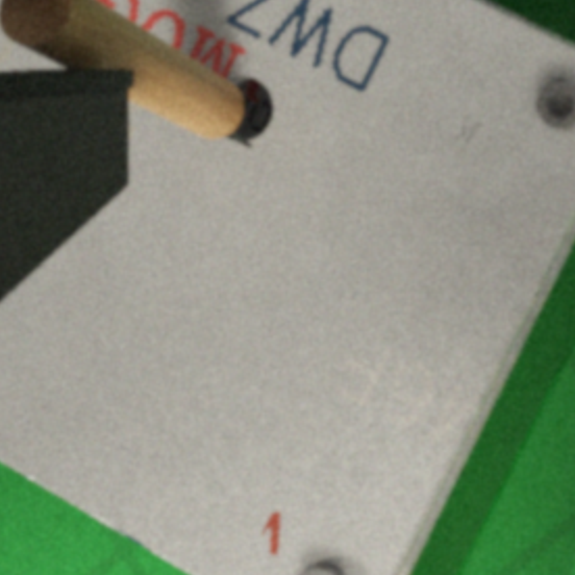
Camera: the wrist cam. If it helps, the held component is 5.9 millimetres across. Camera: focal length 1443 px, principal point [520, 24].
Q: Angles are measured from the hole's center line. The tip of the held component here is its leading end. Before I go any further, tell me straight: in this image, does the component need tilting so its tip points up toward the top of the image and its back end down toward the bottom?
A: Yes
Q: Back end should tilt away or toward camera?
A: toward
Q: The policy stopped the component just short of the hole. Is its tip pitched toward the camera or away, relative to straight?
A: Its tip is pitched toward the camera.
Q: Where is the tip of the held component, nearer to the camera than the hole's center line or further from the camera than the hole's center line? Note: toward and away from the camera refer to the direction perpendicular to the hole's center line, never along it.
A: further
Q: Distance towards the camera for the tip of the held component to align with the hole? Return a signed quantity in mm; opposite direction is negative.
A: 2
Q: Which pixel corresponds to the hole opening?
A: [241, 108]
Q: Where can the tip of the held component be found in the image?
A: [215, 109]
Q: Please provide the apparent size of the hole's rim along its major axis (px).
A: 66 px
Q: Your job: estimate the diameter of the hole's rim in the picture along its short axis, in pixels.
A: 63 px
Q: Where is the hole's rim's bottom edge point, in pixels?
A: [240, 141]
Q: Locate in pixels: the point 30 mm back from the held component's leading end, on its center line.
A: [60, 22]
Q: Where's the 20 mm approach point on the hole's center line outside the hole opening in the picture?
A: [156, 107]
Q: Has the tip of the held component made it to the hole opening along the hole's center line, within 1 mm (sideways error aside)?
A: yes
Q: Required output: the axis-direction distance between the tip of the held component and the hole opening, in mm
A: 1 mm
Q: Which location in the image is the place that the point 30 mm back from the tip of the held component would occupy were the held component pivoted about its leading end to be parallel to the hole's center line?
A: [68, 106]
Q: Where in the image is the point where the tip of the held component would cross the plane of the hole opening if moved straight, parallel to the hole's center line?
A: [218, 109]
